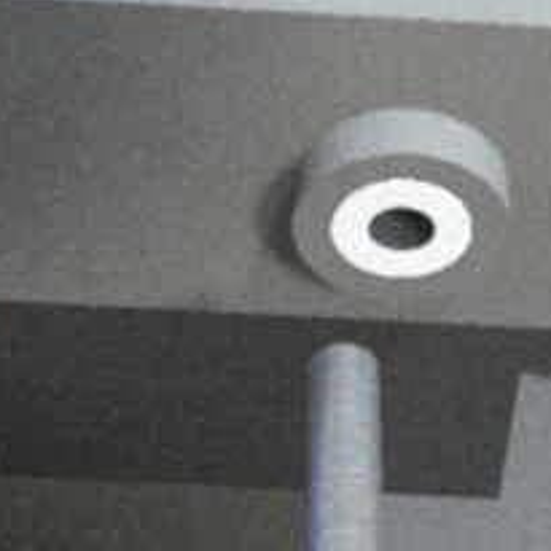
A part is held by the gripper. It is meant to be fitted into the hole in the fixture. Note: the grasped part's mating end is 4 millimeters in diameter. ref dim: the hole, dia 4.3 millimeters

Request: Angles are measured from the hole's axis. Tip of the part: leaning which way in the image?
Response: Left

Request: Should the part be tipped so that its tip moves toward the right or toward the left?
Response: Its tip should move toward the right.

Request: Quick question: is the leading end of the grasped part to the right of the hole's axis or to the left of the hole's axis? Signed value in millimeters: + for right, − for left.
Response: -3.4

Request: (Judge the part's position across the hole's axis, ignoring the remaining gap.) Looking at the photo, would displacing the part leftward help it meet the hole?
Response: No

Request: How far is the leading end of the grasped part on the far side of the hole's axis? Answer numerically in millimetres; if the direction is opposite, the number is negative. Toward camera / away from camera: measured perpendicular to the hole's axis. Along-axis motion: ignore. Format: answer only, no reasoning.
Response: -0.2

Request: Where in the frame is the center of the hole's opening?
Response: x=401, y=229

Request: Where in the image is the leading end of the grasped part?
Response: x=342, y=359

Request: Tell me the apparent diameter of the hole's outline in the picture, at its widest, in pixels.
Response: 70 px

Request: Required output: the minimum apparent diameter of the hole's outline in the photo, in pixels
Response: 47 px

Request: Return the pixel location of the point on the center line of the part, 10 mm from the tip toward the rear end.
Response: x=344, y=525

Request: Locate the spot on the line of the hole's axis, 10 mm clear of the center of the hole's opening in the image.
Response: x=401, y=373

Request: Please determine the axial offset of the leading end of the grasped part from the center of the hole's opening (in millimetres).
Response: 9.3 mm

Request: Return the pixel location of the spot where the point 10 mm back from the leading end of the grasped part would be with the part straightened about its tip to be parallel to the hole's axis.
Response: x=336, y=527

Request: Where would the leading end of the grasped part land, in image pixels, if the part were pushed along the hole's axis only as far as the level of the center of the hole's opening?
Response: x=347, y=226
